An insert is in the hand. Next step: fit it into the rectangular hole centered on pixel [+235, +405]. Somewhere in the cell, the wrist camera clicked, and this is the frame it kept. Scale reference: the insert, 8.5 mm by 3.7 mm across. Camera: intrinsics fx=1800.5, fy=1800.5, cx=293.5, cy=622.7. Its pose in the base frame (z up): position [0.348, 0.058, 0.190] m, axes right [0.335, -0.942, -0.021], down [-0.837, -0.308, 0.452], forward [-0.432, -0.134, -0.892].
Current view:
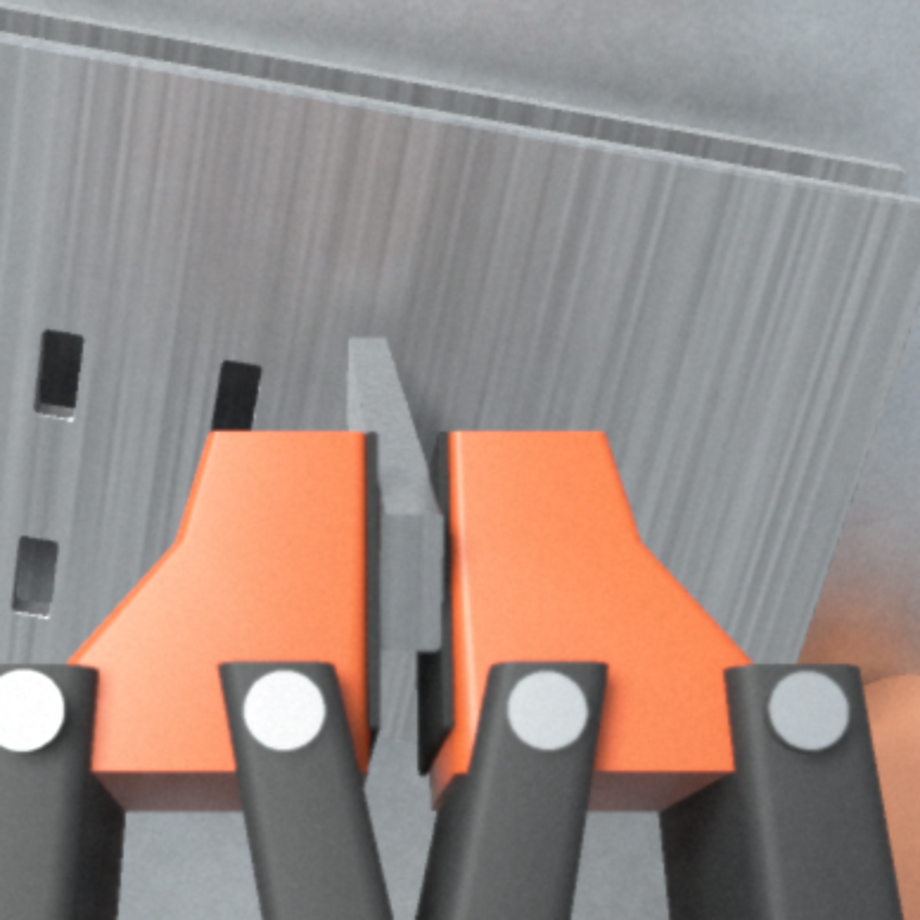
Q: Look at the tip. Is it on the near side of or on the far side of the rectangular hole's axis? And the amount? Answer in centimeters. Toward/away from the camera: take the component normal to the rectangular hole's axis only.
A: 0.55 cm to the near side
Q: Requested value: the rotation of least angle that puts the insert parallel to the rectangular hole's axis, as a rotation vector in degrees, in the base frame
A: [2, -9, 0]
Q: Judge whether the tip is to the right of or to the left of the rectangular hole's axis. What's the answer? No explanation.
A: right
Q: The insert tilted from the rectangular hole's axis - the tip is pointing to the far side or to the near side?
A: far side
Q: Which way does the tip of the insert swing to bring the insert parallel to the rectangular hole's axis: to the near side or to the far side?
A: near side
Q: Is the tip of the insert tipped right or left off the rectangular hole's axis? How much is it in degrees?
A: 0.7° left
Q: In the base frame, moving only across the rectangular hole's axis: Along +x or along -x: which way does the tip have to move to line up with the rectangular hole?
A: -x
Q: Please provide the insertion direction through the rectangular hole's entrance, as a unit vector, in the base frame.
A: [0.00, 0.00, -1.00]
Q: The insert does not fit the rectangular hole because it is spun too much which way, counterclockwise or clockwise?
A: counterclockwise
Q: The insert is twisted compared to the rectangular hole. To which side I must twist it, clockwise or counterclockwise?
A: Clockwise
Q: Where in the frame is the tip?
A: (366,382)
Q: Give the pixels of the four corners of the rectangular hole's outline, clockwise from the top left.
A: (222,360), (262,367), (248,449), (209,442)
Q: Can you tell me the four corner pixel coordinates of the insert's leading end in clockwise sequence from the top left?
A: (348,338), (386,338), (385,425), (347,425)
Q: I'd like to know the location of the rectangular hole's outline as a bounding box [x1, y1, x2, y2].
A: [209, 360, 262, 449]
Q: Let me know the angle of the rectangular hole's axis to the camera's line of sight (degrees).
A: 20.2
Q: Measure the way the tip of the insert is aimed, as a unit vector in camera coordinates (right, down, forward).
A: [0.00, -0.30, 0.95]
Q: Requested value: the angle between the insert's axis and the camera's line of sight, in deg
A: 10.2
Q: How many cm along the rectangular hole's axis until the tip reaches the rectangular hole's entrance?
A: 0.67 cm
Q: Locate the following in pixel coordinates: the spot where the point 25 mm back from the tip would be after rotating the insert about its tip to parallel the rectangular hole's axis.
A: (371,482)
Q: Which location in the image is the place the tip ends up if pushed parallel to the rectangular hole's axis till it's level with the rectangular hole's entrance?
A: (365,359)
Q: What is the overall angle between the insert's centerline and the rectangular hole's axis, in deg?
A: 9.4
